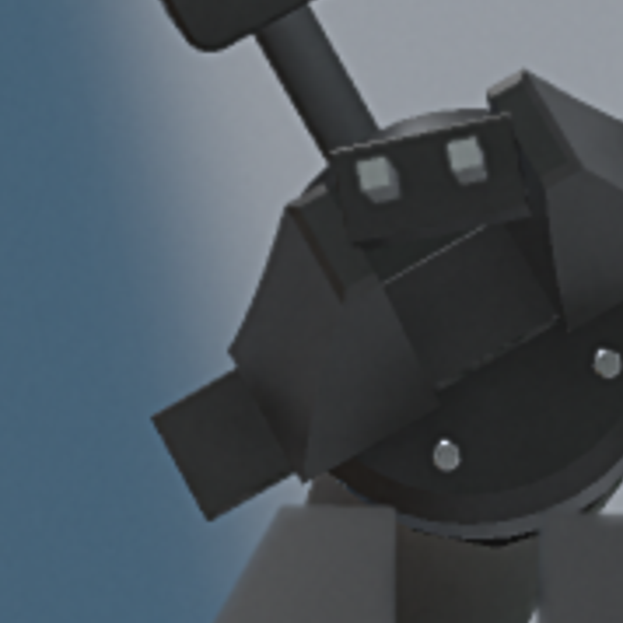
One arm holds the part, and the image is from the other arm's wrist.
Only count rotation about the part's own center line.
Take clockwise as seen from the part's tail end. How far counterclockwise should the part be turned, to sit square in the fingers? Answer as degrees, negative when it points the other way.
-19

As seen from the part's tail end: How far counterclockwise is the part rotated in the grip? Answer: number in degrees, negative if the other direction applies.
19

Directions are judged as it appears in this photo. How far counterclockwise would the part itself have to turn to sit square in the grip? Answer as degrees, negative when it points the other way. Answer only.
19

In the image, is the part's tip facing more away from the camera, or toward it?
Toward
